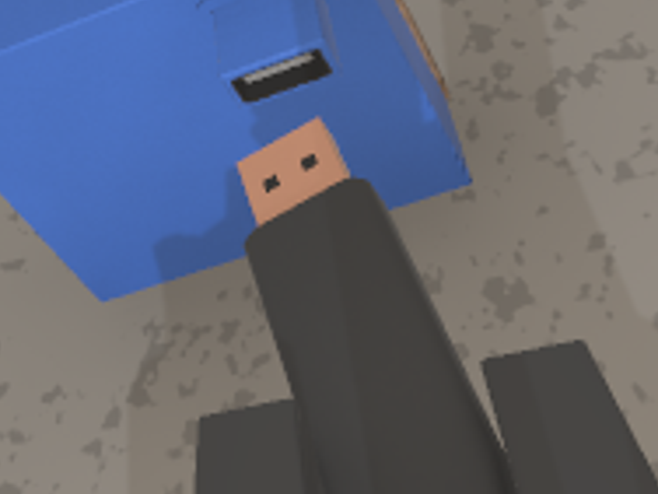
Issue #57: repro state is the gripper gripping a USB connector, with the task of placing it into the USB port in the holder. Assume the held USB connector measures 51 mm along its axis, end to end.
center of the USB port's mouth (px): (281, 77)
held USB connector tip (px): (284, 148)
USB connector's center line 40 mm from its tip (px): (407, 455)
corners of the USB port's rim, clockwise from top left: (231, 81), (317, 50), (331, 72), (246, 103)
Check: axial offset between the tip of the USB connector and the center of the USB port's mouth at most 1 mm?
no
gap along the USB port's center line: 10.9 mm
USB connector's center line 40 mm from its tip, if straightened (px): (337, 483)
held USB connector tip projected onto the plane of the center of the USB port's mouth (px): (273, 83)
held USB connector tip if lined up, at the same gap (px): (292, 142)
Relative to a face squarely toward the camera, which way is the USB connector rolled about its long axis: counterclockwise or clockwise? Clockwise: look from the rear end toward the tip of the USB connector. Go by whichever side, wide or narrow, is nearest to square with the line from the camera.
counterclockwise
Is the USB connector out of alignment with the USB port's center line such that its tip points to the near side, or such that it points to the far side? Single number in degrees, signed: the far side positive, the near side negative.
3
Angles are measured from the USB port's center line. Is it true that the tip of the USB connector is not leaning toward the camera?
Yes
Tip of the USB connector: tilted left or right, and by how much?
Left by 10°
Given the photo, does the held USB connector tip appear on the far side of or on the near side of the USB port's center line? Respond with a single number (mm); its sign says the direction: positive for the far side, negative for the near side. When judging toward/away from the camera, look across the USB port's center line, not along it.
1.0
